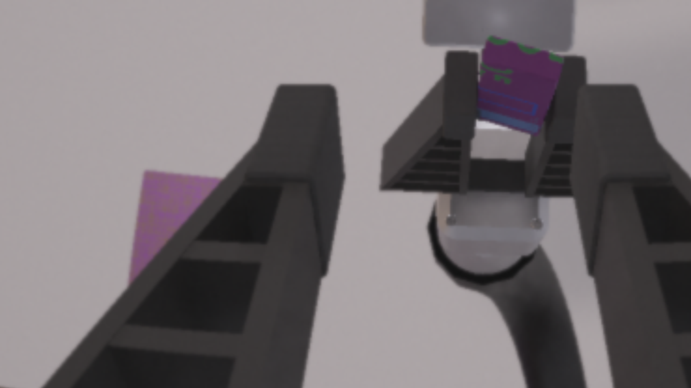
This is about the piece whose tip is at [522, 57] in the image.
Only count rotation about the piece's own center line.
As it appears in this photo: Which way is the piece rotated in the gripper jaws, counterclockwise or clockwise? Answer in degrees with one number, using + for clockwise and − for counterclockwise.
14.6
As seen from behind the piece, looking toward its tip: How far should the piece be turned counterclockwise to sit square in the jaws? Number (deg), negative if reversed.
-14.6
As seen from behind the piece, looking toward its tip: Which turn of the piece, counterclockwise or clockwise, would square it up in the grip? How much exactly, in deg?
14.6° clockwise
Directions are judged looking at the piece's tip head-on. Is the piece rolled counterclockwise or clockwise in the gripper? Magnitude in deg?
14.6° clockwise
